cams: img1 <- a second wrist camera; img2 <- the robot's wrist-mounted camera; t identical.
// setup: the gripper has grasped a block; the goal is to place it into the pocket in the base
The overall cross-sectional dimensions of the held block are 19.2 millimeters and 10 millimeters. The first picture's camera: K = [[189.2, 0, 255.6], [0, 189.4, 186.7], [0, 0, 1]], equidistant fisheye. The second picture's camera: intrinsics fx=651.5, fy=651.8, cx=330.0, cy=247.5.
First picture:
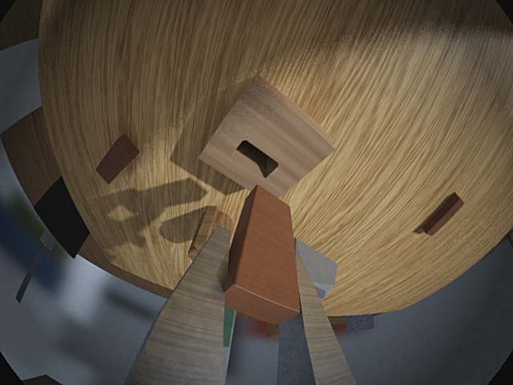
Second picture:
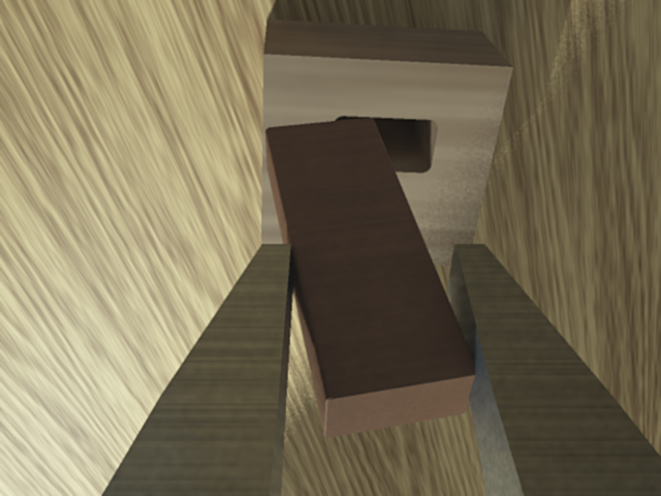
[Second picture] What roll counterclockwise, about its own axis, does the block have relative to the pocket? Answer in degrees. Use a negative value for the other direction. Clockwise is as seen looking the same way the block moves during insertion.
4

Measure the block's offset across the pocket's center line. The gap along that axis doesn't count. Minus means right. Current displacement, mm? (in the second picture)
11.8 mm

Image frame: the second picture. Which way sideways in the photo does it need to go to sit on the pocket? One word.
right

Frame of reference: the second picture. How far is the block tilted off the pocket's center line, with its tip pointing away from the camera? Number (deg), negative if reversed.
-15

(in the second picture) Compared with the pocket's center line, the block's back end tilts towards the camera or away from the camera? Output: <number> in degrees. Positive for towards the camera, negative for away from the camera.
-15

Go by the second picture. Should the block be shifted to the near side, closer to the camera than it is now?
No
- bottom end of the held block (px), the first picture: (267, 203)
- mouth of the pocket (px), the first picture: (255, 160)
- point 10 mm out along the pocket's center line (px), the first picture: (252, 172)
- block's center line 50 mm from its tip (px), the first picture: (258, 300)
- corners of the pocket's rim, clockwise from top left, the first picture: (244, 138), (280, 164), (264, 179), (230, 156)
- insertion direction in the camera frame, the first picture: [0.10, -0.64, 0.77]
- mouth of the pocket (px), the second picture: (383, 145)
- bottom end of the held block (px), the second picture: (319, 144)
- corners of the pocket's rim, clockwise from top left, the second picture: (334, 115), (439, 120), (430, 173), (330, 169)
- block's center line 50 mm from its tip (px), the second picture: (395, 389)
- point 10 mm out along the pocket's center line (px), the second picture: (390, 167)
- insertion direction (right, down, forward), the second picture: [-0.06, -0.56, 0.83]
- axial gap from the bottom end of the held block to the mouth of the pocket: 14.7 mm
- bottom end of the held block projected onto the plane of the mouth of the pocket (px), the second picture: (316, 112)
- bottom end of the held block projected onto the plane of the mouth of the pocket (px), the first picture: (269, 183)
